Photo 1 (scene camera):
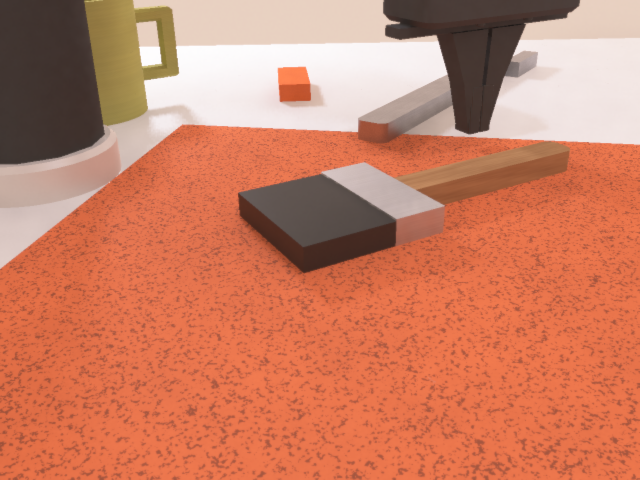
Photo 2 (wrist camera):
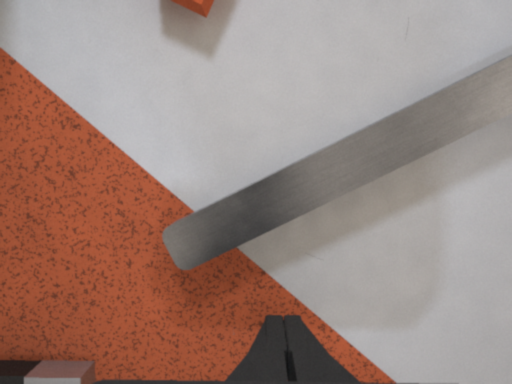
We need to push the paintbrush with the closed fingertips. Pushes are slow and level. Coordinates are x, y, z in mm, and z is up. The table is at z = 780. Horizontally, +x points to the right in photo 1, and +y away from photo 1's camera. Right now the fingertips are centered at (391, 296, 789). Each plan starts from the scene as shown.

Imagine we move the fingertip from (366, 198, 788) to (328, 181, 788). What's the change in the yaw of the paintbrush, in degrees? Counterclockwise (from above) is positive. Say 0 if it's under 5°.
-7

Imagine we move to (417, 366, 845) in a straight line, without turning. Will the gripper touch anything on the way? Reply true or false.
false

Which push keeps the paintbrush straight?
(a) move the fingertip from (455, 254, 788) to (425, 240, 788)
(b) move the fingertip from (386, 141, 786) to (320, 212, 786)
(a)

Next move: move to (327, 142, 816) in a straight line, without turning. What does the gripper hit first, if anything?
Nothing

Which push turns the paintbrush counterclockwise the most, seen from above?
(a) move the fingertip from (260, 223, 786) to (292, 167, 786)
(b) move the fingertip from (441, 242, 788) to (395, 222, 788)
(a)

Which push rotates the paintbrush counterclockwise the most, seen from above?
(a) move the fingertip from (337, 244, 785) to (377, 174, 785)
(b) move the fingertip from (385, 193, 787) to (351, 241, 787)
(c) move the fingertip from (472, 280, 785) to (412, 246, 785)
(b)

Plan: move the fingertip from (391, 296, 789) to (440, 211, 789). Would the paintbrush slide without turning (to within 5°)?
No.

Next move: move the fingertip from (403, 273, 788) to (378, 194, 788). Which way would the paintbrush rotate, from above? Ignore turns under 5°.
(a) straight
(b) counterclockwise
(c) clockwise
c

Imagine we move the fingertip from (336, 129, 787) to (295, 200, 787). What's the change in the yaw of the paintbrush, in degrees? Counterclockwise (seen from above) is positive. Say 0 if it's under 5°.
-28

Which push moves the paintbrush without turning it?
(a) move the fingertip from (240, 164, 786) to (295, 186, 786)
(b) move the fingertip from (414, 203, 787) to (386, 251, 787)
(a)
